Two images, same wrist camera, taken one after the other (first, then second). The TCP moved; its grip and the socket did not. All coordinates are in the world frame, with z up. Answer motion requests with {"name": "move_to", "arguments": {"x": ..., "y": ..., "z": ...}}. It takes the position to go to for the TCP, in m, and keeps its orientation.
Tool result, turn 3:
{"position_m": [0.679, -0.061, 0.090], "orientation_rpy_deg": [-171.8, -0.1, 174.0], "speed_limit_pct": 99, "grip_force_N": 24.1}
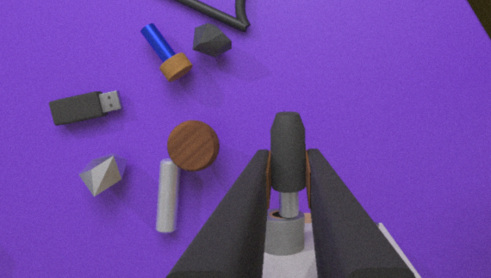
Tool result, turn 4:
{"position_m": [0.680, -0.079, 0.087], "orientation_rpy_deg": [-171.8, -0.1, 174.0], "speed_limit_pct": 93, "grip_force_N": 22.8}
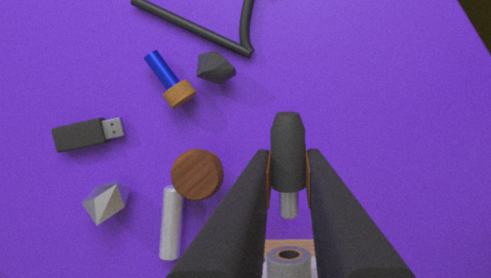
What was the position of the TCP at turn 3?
[0.679, -0.061, 0.090]

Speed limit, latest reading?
93%
